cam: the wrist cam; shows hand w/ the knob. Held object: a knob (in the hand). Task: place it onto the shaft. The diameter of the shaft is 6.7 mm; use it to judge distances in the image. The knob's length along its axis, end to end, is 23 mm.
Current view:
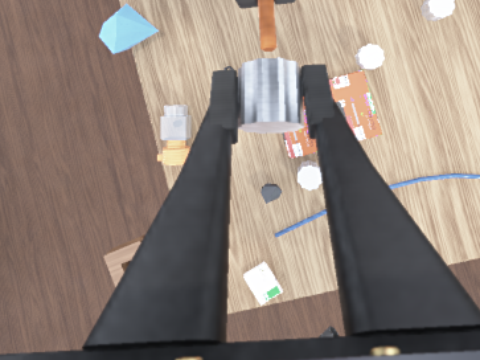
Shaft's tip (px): (268, 49)
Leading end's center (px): (269, 69)
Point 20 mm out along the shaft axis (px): (271, 97)
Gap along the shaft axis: 10.0 mm
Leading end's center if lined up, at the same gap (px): (270, 72)
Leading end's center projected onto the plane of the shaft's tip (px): (268, 45)
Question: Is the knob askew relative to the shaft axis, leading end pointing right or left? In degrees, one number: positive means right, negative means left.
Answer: 2
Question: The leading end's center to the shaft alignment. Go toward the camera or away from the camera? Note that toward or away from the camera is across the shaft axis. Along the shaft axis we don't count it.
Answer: Away
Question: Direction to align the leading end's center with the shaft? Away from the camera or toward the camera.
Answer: Away
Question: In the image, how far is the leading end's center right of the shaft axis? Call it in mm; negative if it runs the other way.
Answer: -0.1
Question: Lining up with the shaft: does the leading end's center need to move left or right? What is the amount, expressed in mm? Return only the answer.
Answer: Right, 0.1 mm
